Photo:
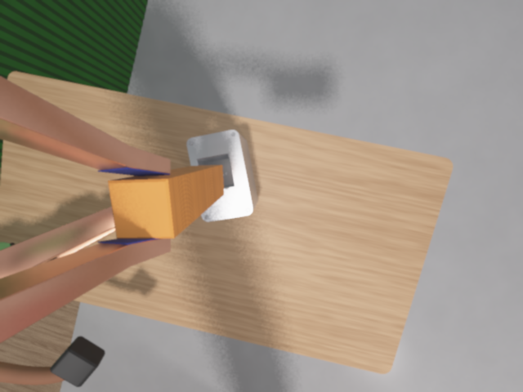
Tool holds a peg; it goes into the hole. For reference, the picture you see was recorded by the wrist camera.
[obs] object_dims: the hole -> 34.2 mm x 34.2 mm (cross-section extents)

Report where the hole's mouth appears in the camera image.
(215, 173)
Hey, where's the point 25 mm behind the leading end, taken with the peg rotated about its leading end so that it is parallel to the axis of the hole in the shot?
(201, 181)
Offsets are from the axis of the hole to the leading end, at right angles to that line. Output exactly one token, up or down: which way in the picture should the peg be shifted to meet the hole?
up
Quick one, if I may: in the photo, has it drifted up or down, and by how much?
Down, 6.8 mm
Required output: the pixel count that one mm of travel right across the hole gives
0.9
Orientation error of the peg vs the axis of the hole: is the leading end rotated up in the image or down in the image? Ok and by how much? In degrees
up, 4°
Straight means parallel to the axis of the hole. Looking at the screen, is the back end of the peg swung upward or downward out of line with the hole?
downward
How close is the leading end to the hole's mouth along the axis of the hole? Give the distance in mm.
Can't tell exactly from nearly end-on: probably 7 to 34 mm. A look from the side would help.
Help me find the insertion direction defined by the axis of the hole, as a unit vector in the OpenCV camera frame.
[0.07, -0.11, 0.99]
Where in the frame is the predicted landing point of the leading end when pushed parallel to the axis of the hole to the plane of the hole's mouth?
(213, 179)
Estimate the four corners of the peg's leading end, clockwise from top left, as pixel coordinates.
(194, 166), (221, 165), (223, 193), (196, 193)
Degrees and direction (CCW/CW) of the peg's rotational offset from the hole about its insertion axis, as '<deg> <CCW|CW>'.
9 CW
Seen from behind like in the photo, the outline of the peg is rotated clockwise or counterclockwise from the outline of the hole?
clockwise
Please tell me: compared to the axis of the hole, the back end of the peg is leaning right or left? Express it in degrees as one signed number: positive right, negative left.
1
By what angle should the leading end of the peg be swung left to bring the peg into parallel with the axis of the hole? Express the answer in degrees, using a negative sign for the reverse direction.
-1
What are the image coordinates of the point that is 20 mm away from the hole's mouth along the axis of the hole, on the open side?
(210, 173)
